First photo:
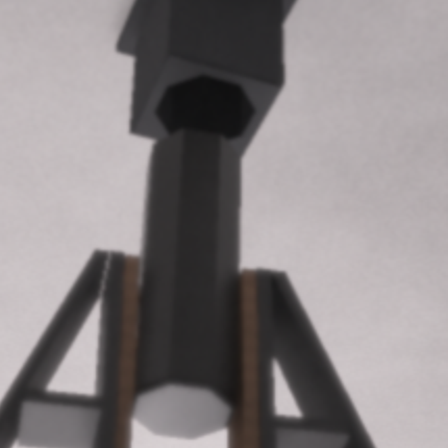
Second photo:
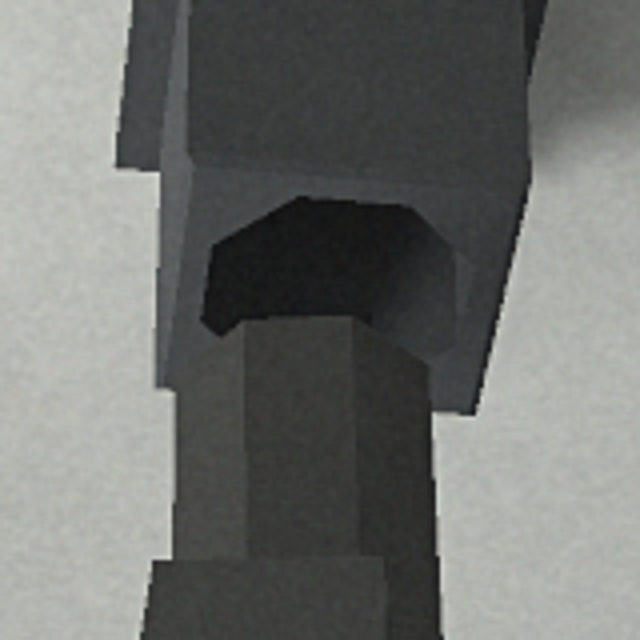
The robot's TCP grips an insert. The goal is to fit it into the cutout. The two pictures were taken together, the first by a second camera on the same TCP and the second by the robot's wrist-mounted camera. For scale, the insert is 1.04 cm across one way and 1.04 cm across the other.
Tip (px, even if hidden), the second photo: (303, 396)
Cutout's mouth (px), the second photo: (336, 295)
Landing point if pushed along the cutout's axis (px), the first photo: (195, 118)
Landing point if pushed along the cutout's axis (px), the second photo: (303, 281)

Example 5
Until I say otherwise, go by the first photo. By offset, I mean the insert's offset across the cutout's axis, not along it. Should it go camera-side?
Yes.
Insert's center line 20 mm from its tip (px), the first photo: (187, 296)
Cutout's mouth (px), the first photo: (205, 111)

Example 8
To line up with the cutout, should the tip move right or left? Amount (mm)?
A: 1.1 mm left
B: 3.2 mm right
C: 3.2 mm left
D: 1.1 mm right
D

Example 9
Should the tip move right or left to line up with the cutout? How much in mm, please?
1.1 mm right
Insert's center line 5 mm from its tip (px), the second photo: (305, 486)

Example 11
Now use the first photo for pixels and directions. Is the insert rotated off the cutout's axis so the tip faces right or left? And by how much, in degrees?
1° right

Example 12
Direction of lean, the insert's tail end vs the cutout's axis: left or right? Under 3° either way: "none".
none
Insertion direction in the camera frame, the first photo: [0.03, -0.79, 0.61]
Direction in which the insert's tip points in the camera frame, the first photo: [0.05, -0.78, 0.63]
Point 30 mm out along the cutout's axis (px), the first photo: (200, 318)
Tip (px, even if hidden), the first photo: (194, 159)

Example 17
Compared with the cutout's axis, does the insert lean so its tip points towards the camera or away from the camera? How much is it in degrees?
1° away

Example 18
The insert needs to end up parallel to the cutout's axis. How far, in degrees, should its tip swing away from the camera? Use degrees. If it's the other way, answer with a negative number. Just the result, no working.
-1
